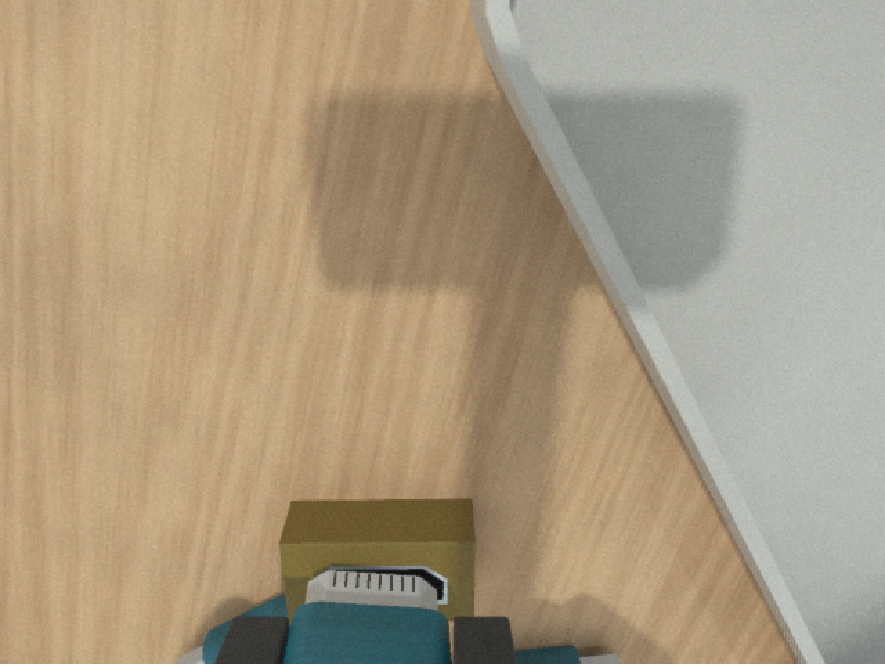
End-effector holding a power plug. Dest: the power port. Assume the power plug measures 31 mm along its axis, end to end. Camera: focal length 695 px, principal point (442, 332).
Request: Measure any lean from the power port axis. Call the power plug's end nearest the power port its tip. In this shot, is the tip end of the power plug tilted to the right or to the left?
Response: It's tilted to the left.

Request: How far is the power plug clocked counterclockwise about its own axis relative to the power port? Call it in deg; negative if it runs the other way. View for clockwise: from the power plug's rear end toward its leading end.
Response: -8

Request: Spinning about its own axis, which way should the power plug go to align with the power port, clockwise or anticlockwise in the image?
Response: It should go anticlockwise.

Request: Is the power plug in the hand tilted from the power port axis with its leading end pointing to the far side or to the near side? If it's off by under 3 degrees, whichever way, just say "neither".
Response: neither
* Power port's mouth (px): (379, 585)
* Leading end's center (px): (372, 587)
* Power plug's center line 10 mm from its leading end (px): (370, 632)
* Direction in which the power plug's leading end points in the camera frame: [-0.05, -0.41, 0.91]
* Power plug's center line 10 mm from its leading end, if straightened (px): (368, 632)
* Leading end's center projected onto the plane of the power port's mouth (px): (374, 576)
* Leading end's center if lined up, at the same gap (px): (378, 596)
